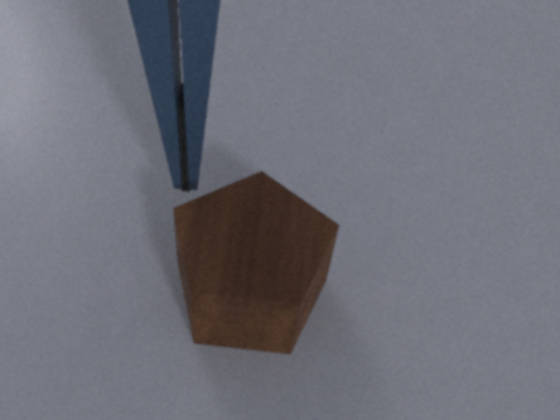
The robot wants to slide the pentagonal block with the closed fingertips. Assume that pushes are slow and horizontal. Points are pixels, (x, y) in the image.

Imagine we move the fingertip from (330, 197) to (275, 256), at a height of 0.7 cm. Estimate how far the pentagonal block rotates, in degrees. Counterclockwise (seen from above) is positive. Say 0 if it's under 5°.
0
